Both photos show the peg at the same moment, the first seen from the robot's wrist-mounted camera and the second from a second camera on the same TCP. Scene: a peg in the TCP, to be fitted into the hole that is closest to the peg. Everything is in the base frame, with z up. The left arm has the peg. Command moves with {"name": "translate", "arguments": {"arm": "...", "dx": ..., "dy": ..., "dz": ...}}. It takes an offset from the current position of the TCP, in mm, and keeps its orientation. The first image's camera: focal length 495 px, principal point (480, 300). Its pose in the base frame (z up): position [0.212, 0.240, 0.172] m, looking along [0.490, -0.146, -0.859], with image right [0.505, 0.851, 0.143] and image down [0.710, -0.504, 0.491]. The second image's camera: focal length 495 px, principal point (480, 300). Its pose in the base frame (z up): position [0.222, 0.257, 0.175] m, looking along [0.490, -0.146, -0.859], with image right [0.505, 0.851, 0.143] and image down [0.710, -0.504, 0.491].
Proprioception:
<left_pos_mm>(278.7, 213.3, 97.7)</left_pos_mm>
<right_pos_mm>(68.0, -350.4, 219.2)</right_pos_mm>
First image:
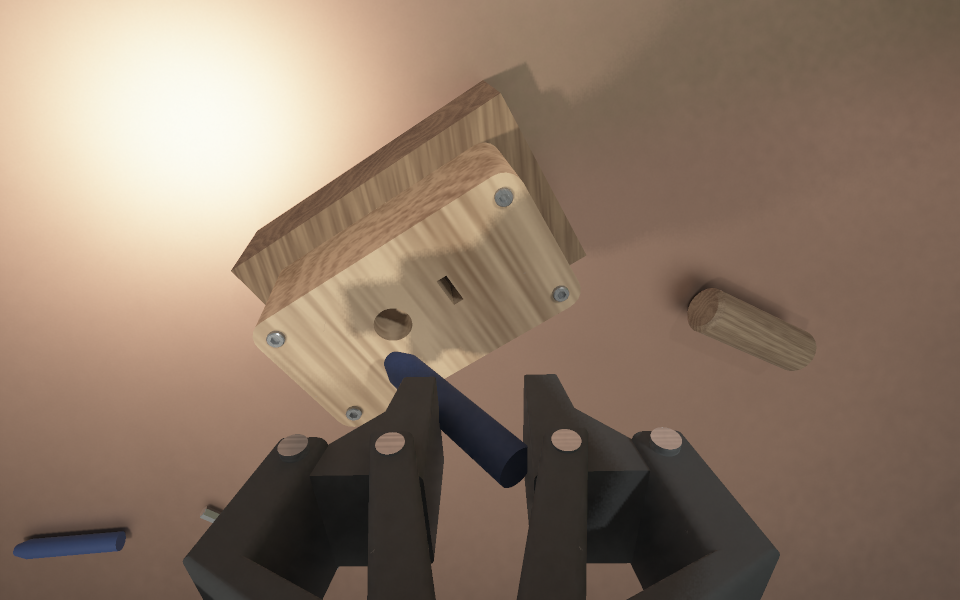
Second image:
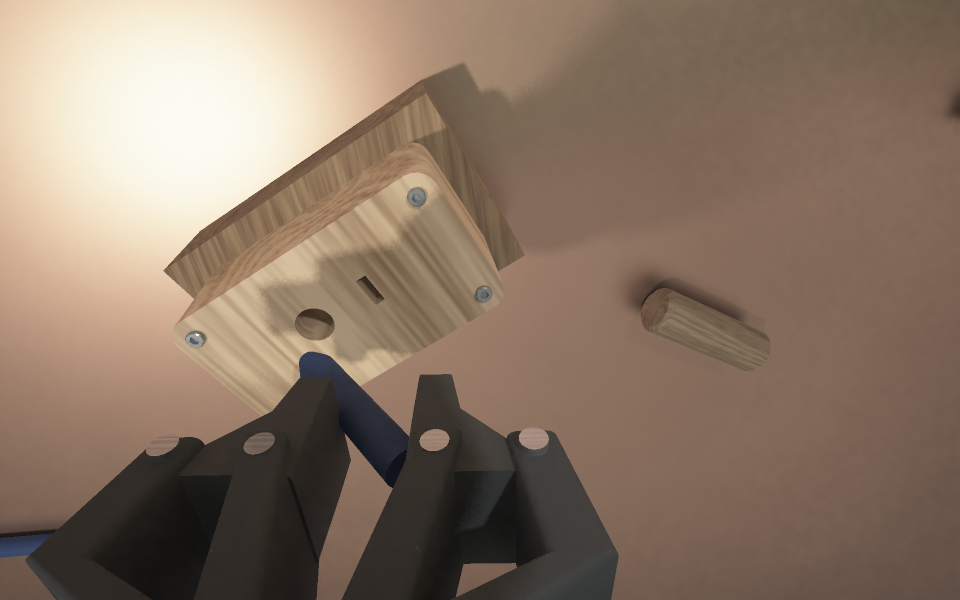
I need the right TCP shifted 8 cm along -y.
{"name": "translate", "arguments": {"arm": "right", "dx": 0.0, "dy": -80.0, "dz": 0.0}}

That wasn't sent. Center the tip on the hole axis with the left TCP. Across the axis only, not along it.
{"name": "translate", "arguments": {"arm": "left", "dx": -2.2, "dy": 1.5, "dz": 0.0}}
